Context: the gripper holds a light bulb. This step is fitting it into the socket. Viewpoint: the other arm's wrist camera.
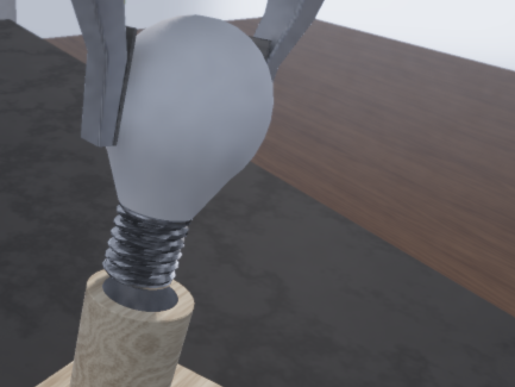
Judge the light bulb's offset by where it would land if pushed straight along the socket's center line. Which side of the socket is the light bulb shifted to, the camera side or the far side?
The far side, 4.3 mm.
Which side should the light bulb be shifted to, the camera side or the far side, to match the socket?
The camera side, 4.3 mm.
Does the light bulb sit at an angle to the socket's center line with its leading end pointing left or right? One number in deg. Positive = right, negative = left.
-3
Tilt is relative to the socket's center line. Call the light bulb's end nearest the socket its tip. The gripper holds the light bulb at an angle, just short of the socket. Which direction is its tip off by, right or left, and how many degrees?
Left, 3 degrees
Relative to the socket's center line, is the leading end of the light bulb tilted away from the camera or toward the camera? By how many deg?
1 deg toward
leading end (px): (137, 274)
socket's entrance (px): (140, 291)
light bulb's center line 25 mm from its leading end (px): (155, 208)
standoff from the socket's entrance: 4.4 mm
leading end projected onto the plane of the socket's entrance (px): (134, 285)
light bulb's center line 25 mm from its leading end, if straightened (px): (151, 208)
